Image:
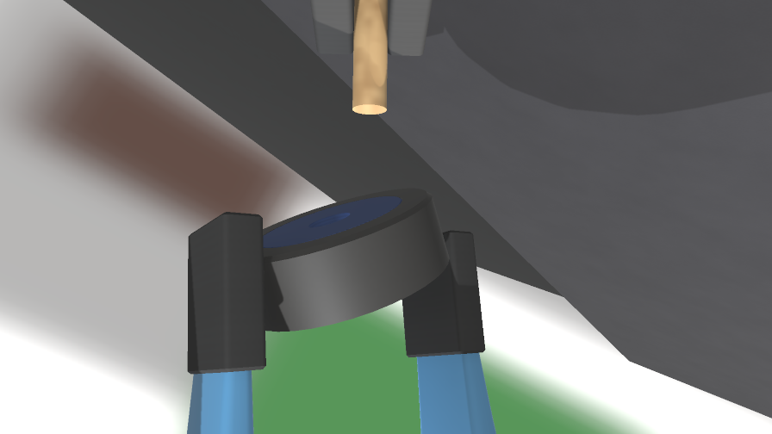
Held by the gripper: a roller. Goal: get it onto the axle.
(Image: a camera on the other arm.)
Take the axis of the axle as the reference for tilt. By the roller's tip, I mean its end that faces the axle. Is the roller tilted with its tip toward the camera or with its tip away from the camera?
It's tilted 17° with its tip toward the camera.
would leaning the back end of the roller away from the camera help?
no
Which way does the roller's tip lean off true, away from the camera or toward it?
Toward
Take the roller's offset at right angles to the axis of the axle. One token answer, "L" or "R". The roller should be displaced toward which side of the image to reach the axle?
R
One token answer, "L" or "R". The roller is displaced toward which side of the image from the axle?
L
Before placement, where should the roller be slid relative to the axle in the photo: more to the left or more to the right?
It should be slid more to the right.
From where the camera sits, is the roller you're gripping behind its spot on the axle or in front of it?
Behind
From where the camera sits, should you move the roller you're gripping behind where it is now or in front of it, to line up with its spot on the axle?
In front
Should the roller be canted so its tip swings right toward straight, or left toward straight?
Right
